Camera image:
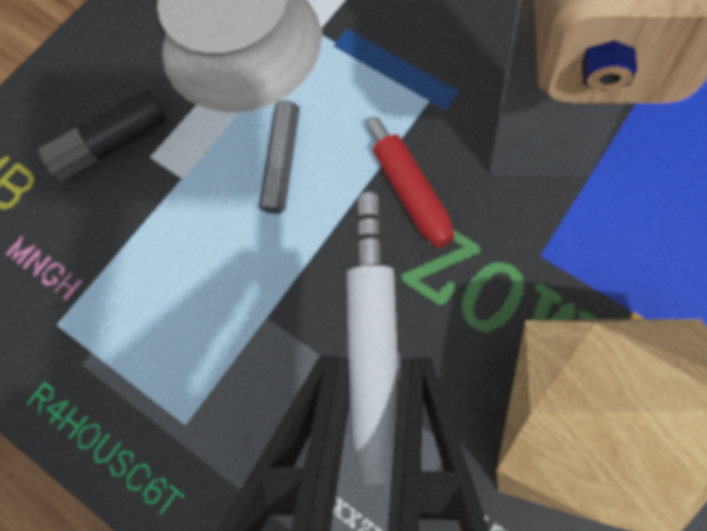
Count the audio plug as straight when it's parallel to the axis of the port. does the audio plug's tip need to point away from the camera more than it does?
yes

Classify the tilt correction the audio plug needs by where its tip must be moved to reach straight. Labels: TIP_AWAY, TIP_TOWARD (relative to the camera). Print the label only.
TIP_AWAY

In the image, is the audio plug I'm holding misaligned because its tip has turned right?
No

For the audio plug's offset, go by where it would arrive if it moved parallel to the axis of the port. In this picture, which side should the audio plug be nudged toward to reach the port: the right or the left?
It should be nudged toward the right.

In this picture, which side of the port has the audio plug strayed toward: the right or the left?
It has strayed toward the left.

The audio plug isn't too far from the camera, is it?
Yes, it is.

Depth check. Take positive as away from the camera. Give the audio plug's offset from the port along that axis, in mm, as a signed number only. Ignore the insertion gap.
+4.5

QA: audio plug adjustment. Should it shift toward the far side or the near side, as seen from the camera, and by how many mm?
Near side, 4.5 mm
